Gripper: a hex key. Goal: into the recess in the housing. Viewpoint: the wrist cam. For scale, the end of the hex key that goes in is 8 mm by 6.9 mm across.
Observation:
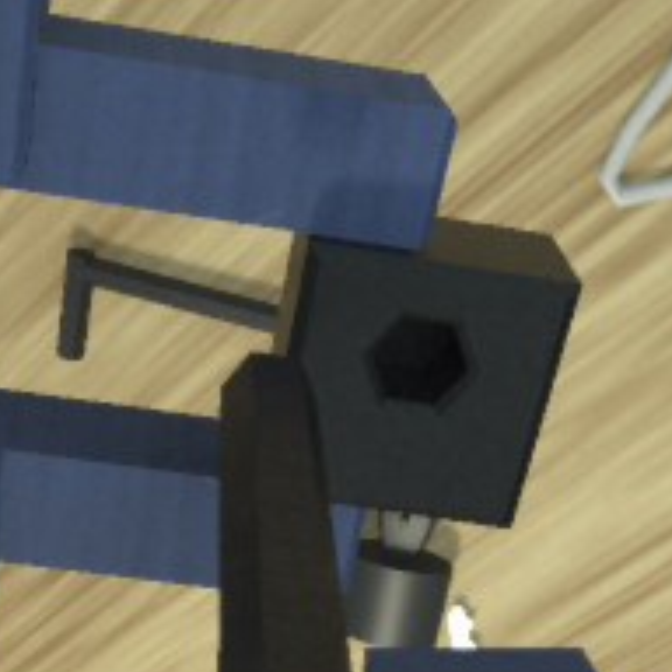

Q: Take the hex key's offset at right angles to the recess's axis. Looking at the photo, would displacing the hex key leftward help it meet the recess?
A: No
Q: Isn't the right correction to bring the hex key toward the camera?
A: No
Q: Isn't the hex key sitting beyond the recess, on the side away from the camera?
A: No
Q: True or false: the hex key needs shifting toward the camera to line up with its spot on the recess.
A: False
